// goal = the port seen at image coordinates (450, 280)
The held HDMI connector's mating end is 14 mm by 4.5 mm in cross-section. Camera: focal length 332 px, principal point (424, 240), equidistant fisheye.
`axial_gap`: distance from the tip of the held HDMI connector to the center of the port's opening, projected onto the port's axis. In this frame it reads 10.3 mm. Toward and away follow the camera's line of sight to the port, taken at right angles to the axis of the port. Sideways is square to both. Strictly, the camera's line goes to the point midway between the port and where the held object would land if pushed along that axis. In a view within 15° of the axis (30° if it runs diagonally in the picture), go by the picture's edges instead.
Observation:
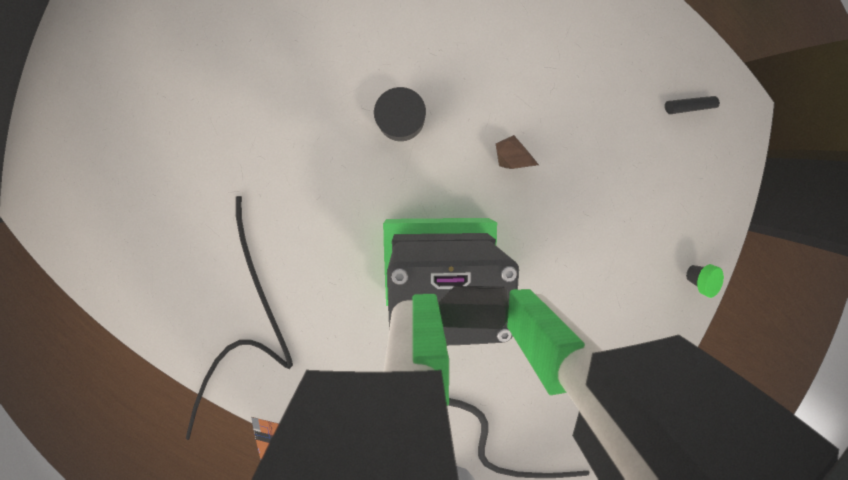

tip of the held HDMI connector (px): (480, 291)
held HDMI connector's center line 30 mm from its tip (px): (474, 309)
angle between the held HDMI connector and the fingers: 18°
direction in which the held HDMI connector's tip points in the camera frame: [0.23, -0.02, 0.97]
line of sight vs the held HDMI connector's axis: 11°
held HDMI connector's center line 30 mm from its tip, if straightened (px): (500, 324)
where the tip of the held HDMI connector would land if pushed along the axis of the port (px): (476, 283)
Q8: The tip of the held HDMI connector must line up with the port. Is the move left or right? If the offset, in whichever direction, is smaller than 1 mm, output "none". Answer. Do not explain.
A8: left
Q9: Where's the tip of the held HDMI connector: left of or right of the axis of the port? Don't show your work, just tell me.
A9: right
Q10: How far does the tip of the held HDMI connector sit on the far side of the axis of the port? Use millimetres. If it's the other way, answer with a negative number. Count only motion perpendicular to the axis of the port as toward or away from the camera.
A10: +6.0
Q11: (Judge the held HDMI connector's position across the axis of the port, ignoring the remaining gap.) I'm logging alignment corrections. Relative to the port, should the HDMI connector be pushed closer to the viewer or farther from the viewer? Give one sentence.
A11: It should be pushed closer to the viewer.
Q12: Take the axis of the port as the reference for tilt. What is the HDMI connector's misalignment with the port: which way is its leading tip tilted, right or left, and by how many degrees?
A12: Right, 10 degrees
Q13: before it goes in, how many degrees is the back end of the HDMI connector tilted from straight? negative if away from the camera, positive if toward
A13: +15°
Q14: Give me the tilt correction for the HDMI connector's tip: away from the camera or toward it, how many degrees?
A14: Toward the camera, 15°
